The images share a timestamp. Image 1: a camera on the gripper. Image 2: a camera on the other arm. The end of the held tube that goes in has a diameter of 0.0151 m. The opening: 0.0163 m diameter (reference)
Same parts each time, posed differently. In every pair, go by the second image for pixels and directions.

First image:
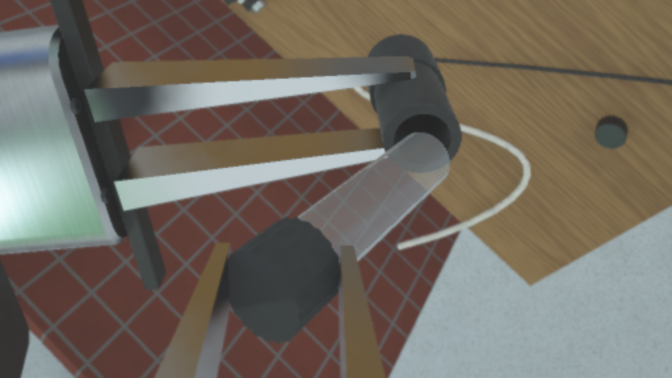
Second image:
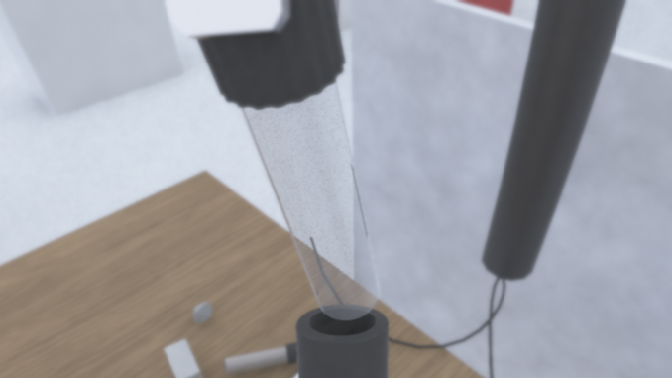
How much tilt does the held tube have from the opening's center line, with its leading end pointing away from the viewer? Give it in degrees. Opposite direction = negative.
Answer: 33

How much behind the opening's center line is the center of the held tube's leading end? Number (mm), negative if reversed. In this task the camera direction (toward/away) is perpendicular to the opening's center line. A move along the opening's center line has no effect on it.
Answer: -0.3

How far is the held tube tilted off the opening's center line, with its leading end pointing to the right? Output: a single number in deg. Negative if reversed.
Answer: 10

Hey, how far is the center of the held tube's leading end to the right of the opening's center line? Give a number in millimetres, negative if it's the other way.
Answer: 1.8
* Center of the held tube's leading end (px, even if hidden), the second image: (349,295)
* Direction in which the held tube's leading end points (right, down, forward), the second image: [0.14, 0.65, 0.75]
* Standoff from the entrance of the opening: 6.7 mm

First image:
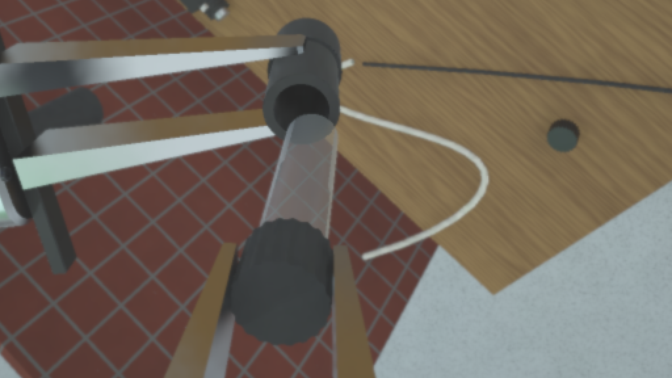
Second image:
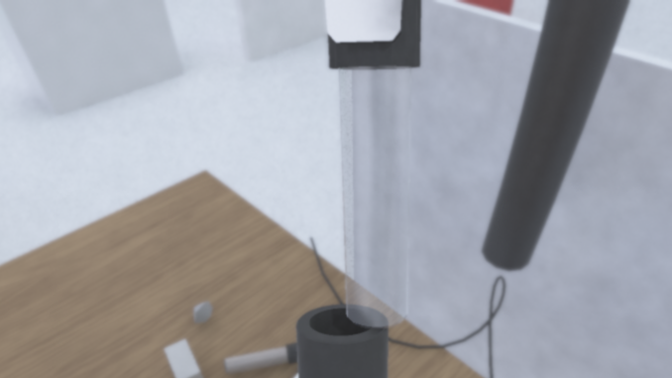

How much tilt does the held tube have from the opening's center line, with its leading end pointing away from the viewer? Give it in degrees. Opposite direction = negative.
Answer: 4

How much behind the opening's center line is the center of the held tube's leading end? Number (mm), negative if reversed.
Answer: 1.8

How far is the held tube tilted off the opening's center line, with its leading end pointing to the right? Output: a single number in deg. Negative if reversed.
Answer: 1

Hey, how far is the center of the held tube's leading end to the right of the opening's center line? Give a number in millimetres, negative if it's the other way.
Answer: 8.5
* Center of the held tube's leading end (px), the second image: (377,315)
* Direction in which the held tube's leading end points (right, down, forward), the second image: [0.02, 0.94, 0.33]
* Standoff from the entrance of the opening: 0.6 mm

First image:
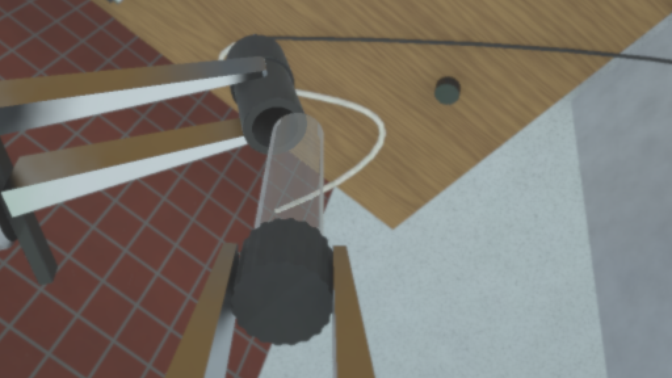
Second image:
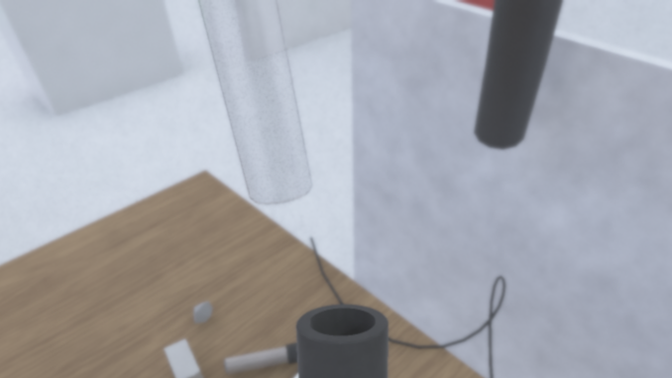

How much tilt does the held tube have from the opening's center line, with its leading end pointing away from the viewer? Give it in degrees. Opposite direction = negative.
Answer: 11

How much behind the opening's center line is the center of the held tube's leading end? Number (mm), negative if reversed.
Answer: 6.3

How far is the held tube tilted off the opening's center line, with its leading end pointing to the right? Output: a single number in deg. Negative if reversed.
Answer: 9

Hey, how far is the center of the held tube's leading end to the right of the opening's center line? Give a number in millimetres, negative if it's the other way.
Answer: -13.4
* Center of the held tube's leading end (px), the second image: (282,193)
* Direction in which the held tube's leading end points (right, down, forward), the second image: [0.13, 0.88, 0.46]
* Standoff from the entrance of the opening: 30.5 mm

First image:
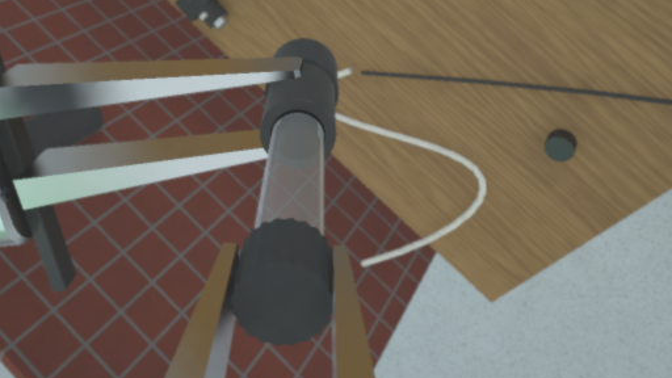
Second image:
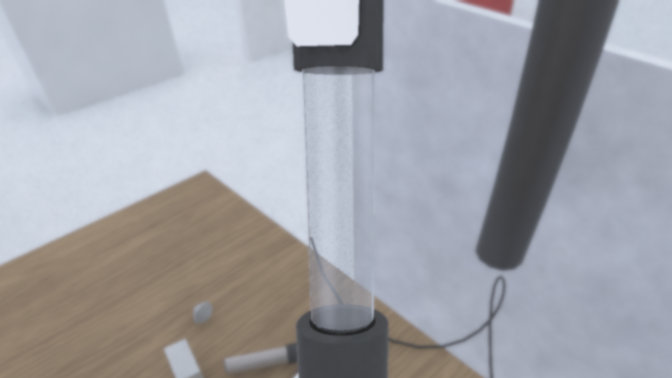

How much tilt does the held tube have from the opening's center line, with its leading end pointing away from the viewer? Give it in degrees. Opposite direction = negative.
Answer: 0

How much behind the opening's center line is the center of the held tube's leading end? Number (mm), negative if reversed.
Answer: 0.0

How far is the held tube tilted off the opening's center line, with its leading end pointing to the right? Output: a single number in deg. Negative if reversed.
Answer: 0

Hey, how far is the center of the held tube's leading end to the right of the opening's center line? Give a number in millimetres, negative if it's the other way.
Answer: 0.0
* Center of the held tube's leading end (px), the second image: (342,320)
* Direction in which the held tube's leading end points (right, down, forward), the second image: [0.00, 0.96, 0.27]
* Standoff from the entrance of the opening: 0.2 mm
